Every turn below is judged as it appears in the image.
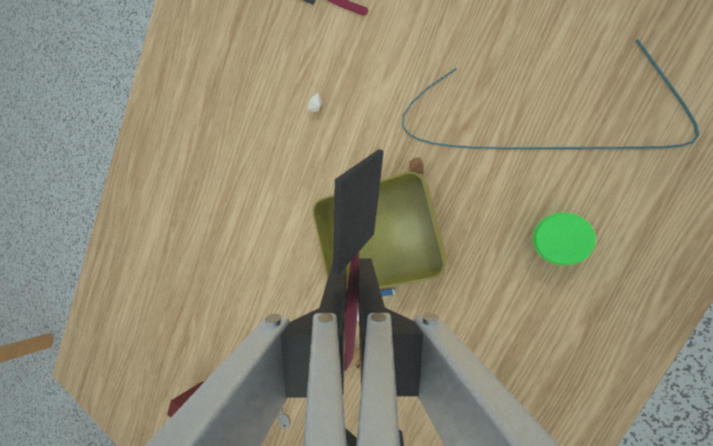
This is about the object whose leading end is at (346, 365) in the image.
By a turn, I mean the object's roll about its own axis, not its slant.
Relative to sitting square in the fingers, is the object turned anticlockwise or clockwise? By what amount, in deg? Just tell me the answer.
30° clockwise
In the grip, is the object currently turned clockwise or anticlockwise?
clockwise
